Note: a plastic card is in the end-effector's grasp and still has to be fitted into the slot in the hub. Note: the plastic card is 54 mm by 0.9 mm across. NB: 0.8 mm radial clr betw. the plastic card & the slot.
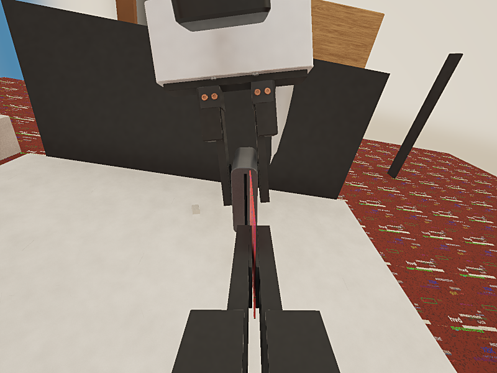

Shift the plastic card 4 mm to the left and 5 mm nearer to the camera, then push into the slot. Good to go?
Not yet. That move goes the wrong way. Swing the plastic card's rear end 7 deg further from the camera, pivoting on its tip. Move the plastic card 4 mm to the left and 5 mm further from the camera. Then guide it straight in.
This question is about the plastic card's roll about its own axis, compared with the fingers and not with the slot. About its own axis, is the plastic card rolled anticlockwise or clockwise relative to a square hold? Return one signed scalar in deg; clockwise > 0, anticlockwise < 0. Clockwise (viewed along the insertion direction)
0
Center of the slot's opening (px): (245, 203)
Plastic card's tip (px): (250, 202)
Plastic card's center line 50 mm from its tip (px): (252, 234)
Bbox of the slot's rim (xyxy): [243, 173, 247, 229]
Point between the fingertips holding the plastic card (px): (253, 242)
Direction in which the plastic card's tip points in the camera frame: [-0.02, -0.34, 0.94]
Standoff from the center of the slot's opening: 6 mm
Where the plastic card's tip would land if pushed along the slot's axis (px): (250, 198)
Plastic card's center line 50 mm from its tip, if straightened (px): (249, 243)
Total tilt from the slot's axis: 7 deg
